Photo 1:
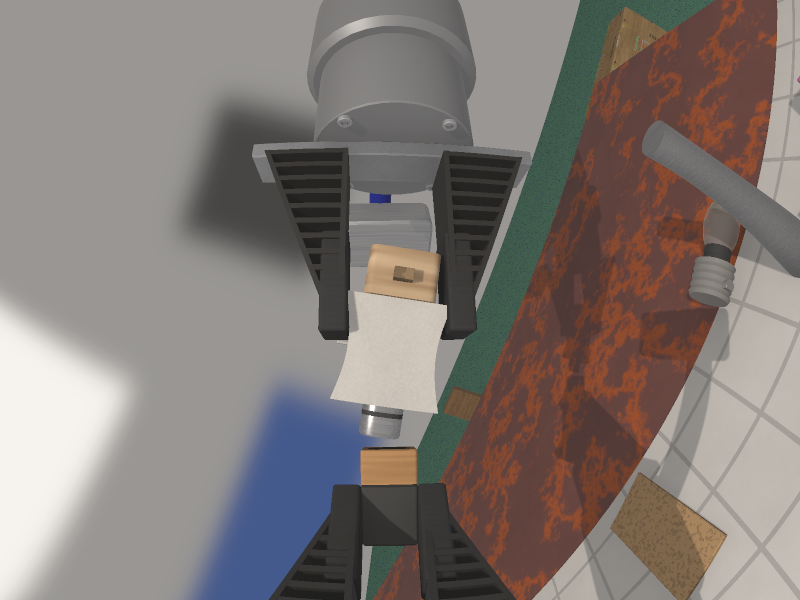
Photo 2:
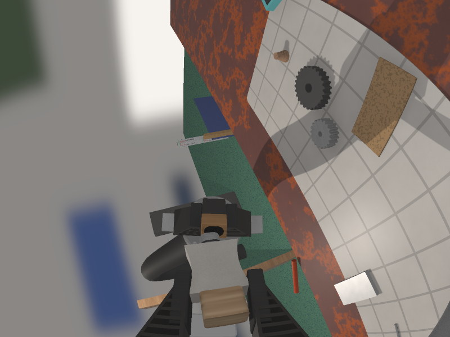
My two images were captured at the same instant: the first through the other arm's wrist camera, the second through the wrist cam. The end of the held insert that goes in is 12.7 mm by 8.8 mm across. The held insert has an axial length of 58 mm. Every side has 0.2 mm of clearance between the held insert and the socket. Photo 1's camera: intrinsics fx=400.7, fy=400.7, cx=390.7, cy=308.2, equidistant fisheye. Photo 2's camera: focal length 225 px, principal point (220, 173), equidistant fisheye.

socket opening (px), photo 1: (388, 448)
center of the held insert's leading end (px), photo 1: (378, 435)
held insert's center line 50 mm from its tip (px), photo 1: (401, 278)
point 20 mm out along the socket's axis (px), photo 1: (387, 384)
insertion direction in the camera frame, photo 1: [0.01, 0.96, -0.27]
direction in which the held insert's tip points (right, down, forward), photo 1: [-0.14, 0.97, -0.17]
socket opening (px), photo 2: (213, 231)
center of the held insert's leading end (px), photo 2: (209, 236)
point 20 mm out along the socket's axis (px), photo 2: (214, 253)
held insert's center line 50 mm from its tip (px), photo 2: (223, 307)
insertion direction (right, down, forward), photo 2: [-0.02, -0.45, 0.89]
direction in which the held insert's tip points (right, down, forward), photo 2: [-0.17, -0.54, 0.82]
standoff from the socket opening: 4.0 mm
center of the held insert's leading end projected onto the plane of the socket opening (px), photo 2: (209, 232)
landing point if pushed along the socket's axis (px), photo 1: (379, 448)
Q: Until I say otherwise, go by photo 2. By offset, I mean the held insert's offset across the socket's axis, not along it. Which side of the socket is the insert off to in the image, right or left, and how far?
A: Left, 3.0 mm
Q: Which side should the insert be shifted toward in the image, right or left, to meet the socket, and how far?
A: Right, 3.0 mm
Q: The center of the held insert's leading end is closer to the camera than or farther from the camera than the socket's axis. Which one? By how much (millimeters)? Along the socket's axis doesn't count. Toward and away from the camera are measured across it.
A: farther, 1.1 mm
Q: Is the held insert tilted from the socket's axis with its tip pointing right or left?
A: left
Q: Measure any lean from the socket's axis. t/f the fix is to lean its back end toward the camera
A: true
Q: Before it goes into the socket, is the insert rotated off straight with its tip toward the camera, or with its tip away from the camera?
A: It's rotated with its tip toward the camera.
